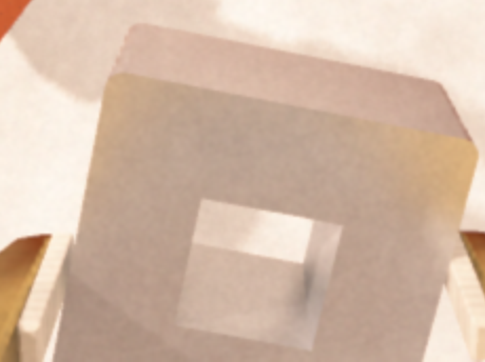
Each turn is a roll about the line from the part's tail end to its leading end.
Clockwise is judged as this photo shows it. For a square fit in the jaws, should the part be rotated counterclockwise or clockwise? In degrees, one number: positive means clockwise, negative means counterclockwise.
-12.4
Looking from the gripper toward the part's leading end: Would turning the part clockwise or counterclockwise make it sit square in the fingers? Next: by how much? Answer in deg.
12.4° counterclockwise
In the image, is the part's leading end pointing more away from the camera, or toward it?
away
